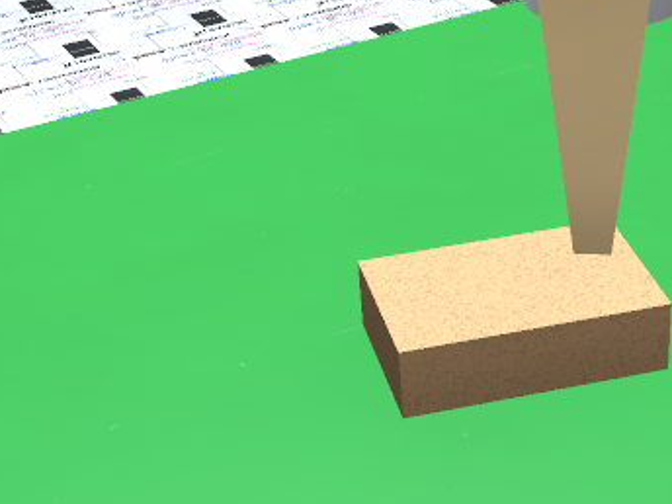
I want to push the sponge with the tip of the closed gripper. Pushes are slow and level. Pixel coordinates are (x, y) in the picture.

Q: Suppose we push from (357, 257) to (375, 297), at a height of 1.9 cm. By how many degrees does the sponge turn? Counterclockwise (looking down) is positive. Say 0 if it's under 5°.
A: 15

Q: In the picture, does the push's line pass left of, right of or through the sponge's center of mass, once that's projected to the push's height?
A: Left of it

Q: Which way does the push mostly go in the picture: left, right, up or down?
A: down
